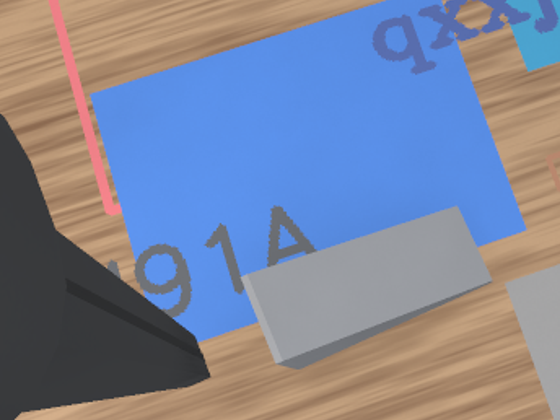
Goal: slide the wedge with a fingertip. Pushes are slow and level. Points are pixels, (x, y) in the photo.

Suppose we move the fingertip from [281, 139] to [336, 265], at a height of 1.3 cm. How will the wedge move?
It slides along with almost no turn.
